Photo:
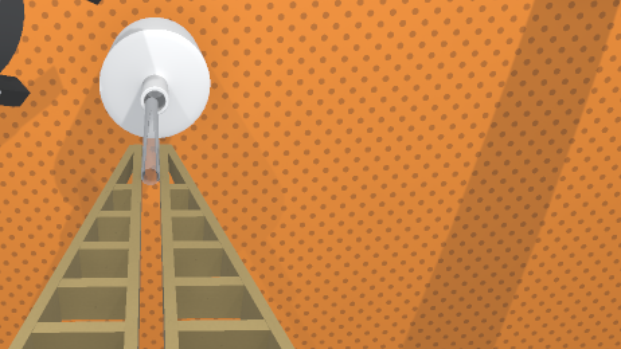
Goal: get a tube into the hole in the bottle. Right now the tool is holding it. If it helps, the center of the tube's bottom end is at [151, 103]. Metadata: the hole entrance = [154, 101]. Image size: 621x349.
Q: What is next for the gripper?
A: It's lined up and straight, so push it straight in.
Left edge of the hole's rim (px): [143, 101]
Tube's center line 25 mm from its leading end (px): [151, 116]
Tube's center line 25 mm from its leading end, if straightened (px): [151, 116]
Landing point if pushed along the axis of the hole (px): [151, 103]
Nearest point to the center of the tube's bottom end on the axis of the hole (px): [154, 101]
